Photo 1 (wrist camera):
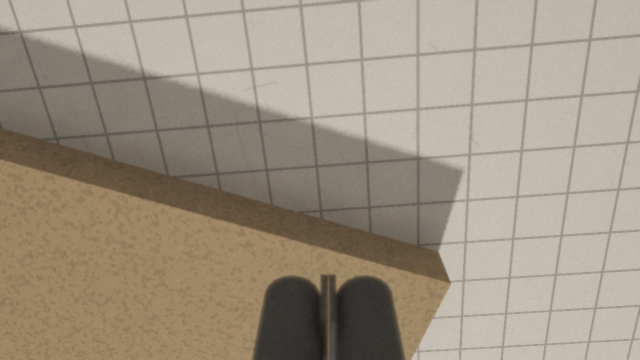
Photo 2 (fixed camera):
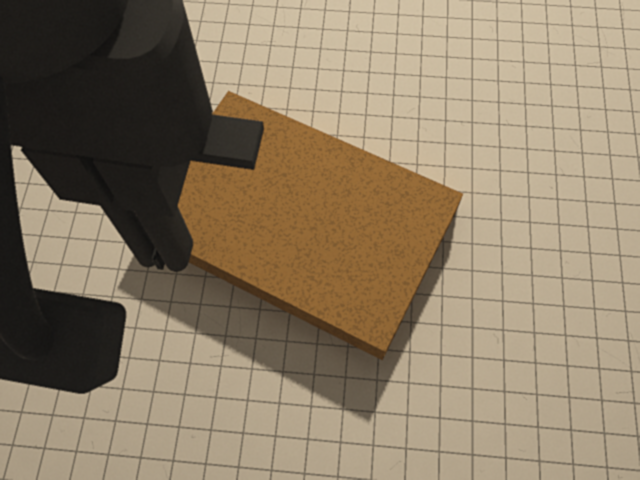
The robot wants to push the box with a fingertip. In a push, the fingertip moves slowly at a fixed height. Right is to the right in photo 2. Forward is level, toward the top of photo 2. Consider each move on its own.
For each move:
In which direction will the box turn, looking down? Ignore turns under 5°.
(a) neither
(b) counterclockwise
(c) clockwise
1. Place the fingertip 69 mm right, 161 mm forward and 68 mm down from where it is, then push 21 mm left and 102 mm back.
b
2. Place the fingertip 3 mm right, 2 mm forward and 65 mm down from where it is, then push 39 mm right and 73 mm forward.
c
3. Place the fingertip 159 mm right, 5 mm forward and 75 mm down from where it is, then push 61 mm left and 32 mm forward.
a
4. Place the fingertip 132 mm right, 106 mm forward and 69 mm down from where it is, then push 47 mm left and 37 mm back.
a
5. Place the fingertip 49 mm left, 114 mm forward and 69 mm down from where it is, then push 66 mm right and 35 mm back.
a
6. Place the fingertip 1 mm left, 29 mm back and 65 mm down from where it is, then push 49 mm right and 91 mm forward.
c
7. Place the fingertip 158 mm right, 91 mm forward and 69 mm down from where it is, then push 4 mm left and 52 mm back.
c
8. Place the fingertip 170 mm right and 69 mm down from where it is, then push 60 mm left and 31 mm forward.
a
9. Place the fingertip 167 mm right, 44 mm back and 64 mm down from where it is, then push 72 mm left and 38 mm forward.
c
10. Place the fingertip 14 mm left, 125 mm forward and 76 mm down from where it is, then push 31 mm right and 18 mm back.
a
